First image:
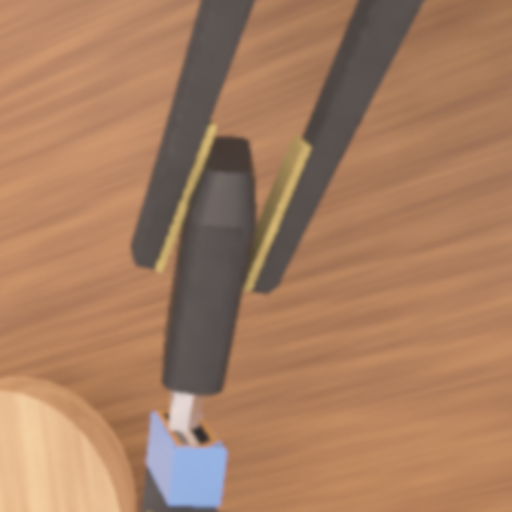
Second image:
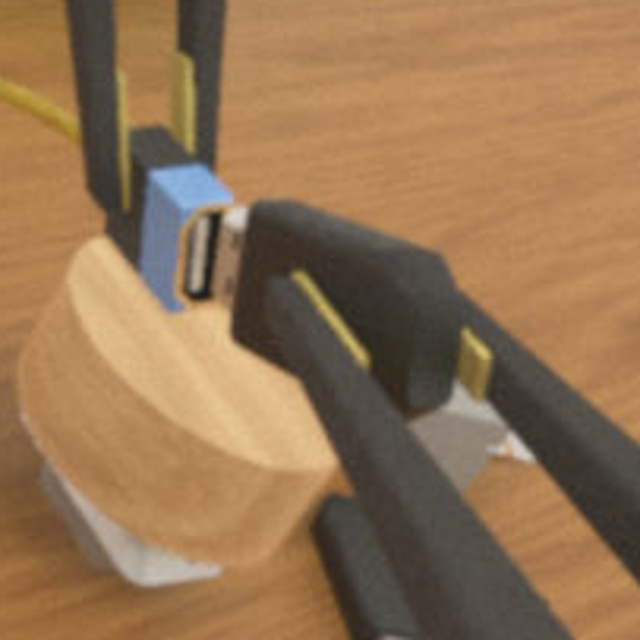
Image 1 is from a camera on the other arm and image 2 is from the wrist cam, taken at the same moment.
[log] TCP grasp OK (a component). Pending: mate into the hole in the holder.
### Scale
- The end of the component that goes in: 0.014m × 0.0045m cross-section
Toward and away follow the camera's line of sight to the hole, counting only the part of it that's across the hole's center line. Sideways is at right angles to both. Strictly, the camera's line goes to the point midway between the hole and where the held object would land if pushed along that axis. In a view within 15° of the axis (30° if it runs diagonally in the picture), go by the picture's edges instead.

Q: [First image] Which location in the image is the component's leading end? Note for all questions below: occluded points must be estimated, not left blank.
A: (184, 406)
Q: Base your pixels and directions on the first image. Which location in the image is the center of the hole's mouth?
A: (187, 428)
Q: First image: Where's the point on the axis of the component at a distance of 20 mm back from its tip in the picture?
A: (203, 301)
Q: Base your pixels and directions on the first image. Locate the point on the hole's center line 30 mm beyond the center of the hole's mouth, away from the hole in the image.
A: (208, 249)
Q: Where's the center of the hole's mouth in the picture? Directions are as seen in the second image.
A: (201, 258)
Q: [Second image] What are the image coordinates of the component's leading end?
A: (231, 257)
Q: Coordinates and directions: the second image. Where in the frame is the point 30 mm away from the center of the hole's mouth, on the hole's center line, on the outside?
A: (313, 385)
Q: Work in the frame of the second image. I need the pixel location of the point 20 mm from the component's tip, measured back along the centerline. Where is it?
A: (314, 295)
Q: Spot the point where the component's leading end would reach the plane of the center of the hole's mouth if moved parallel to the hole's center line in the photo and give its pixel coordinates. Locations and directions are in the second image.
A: (214, 238)
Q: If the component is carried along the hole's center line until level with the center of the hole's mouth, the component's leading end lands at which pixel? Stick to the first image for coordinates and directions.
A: (181, 434)
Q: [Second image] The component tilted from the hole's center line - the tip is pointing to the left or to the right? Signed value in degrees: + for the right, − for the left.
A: -12.2
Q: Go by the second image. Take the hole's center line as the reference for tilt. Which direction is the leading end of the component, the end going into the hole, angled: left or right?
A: left
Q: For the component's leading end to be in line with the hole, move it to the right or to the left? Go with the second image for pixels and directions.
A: Left
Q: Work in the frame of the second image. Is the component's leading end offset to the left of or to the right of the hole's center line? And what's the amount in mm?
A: Right, 3.1 mm
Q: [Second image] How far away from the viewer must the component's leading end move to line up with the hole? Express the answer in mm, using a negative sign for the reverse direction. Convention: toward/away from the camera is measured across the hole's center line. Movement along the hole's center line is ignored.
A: 1.2
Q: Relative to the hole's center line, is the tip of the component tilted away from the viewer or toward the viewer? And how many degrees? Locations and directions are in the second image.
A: Away, 12.3 deg
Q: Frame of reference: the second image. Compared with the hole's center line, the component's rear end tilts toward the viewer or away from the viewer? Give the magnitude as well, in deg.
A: Toward, 12.3 deg
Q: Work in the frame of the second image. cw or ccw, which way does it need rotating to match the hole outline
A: ccw
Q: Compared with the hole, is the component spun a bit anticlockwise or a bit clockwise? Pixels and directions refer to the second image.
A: clockwise
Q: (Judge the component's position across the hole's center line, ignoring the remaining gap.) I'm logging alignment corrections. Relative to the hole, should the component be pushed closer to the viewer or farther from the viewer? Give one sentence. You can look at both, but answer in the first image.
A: It should be pushed farther from the viewer.
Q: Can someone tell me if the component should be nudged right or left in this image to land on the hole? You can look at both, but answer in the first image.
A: It should be nudged right.
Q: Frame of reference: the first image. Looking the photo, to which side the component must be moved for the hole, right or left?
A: Right
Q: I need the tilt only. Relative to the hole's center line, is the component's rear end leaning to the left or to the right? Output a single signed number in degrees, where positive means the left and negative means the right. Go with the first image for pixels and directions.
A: -2.5
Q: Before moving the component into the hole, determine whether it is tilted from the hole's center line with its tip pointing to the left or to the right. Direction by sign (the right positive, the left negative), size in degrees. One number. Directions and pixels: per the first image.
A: -2.5
